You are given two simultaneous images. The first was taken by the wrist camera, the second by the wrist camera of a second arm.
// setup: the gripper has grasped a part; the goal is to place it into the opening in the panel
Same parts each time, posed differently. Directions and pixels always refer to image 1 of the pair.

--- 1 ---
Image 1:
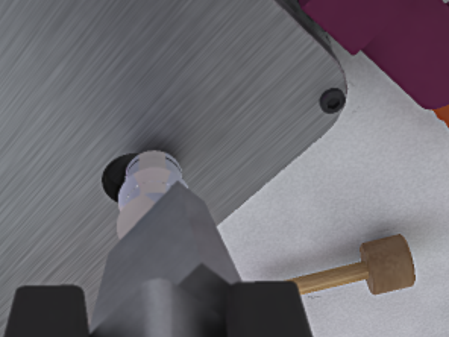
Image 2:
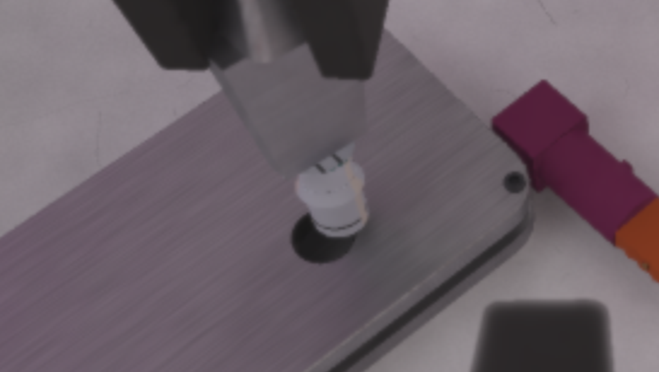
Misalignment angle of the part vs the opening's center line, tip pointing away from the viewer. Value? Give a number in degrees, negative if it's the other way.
11

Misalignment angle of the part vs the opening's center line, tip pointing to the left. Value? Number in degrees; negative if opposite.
-2

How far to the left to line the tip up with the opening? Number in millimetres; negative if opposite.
4.1

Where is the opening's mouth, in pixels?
(134, 180)

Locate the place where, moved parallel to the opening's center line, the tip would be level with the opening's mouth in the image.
(152, 167)

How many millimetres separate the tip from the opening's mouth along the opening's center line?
3.0 mm

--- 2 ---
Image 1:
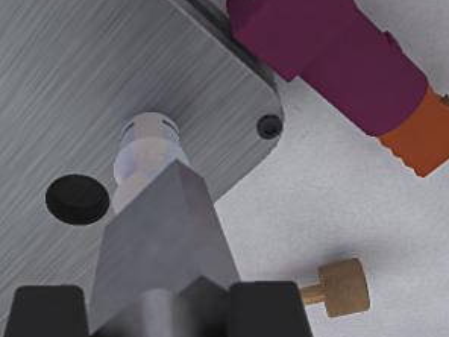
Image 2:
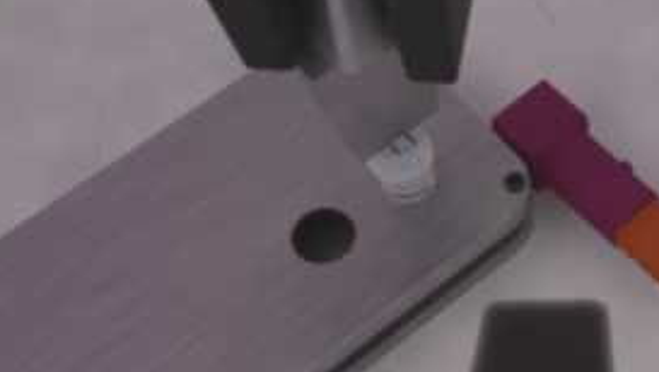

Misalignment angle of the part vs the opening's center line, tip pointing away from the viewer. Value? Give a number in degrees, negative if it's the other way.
0

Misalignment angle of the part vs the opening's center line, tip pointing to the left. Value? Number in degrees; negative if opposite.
0

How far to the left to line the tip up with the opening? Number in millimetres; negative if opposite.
14.5

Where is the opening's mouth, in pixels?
(77, 200)

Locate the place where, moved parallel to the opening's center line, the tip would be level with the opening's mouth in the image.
(150, 136)

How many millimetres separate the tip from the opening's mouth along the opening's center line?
0.2 mm

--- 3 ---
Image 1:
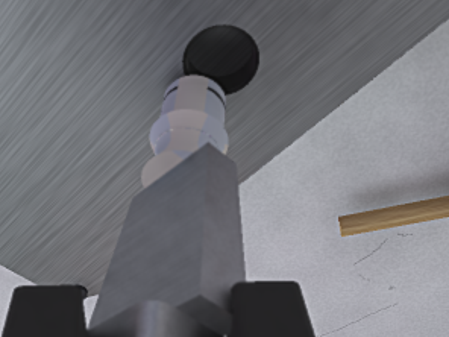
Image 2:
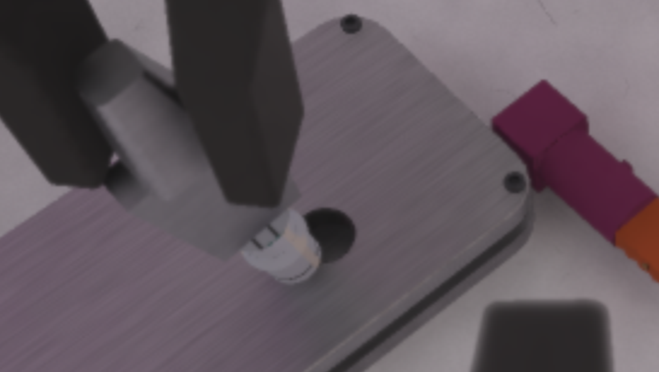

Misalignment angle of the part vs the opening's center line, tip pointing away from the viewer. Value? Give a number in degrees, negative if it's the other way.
-6

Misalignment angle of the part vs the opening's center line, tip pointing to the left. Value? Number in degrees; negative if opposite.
-7

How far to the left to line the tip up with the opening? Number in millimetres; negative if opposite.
-4.9

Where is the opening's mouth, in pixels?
(220, 61)

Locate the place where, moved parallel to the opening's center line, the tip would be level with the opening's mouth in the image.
(195, 95)

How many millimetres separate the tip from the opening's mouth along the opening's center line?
1.4 mm

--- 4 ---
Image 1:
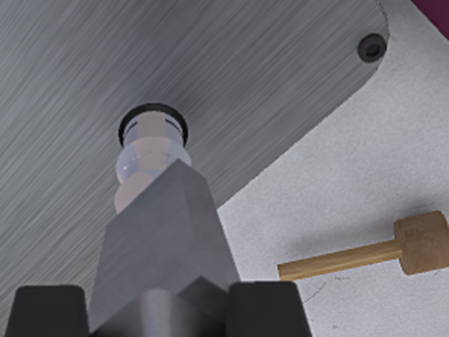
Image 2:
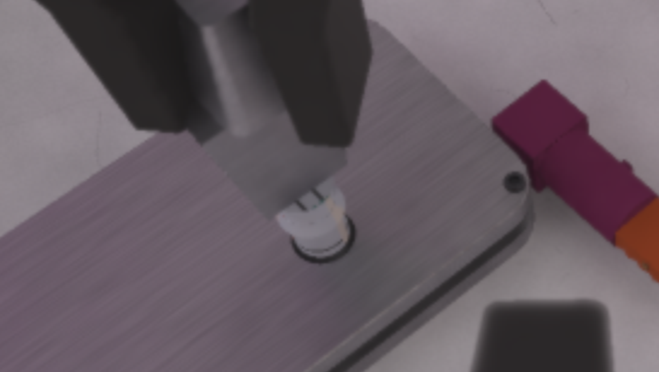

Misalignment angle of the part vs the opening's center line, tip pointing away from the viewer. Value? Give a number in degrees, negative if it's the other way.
0

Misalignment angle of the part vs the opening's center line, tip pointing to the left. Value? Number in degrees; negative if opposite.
0

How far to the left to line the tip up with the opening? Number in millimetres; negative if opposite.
0.0

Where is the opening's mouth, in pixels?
(153, 134)

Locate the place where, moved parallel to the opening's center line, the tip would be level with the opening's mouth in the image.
(153, 134)

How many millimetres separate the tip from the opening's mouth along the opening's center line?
0.6 mm
